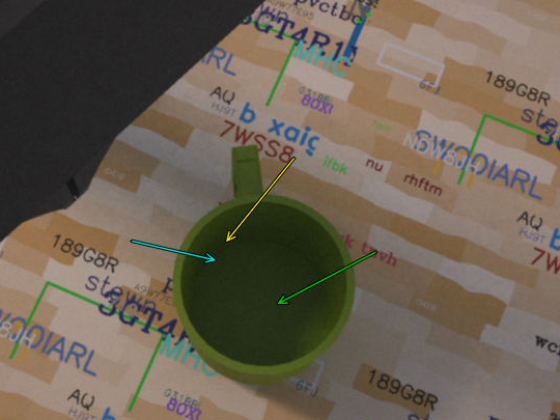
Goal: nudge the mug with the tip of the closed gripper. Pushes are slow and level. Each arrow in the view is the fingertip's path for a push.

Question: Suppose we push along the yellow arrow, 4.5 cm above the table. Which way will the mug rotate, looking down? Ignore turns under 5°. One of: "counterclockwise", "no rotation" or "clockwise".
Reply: counterclockwise
